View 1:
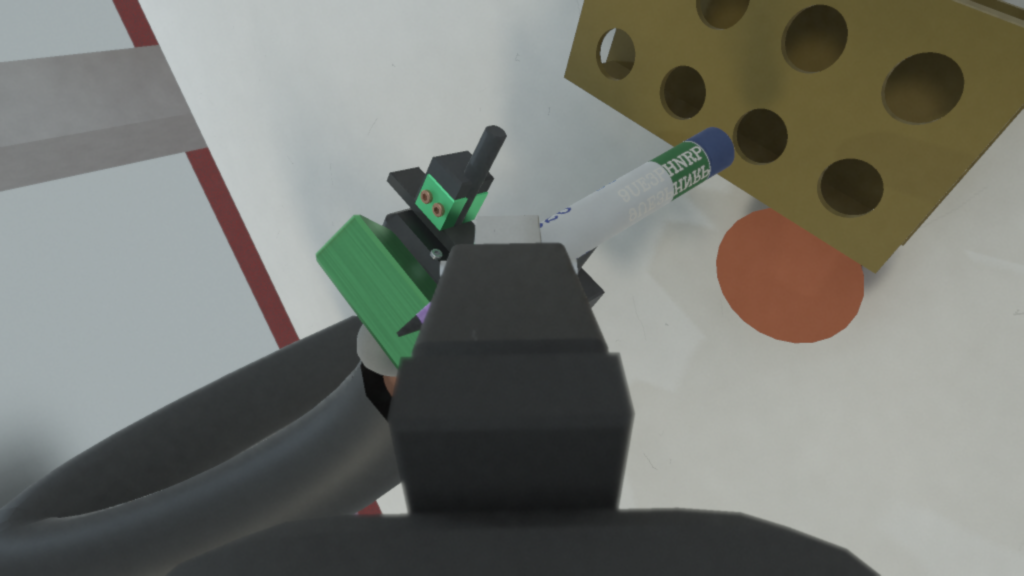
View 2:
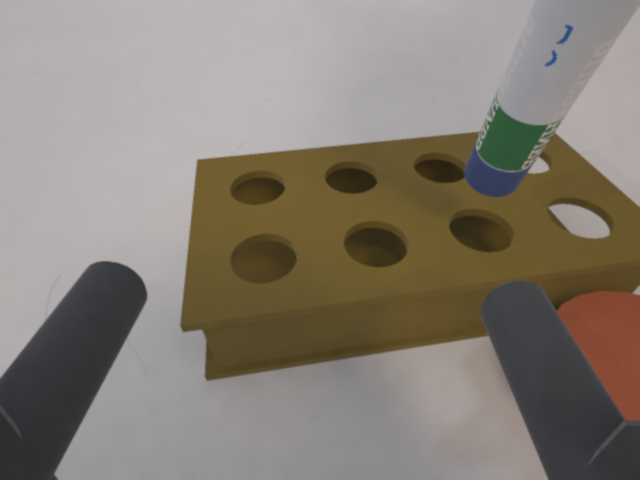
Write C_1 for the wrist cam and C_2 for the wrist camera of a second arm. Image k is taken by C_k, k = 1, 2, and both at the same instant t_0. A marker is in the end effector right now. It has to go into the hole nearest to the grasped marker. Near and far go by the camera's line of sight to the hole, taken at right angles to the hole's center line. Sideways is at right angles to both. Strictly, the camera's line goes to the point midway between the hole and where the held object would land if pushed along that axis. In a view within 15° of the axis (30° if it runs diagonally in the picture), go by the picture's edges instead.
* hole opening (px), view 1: (759, 137)
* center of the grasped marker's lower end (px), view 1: (719, 146)
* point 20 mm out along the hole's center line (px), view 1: (726, 152)
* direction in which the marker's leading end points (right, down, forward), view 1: [0.82, -0.49, 0.30]
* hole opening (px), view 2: (481, 229)
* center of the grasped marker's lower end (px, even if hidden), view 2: (490, 176)
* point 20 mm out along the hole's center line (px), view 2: (504, 170)
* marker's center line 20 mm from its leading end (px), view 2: (523, 117)
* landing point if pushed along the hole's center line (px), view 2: (470, 231)
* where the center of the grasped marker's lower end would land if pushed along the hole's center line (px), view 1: (749, 133)

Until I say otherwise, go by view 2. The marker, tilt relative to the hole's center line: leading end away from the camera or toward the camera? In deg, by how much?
17° away

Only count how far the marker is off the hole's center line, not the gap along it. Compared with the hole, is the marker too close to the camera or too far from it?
Too close

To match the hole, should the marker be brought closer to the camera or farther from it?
Farther

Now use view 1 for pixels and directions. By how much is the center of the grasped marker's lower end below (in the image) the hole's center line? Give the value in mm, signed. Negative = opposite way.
-2.3

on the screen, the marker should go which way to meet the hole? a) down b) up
a
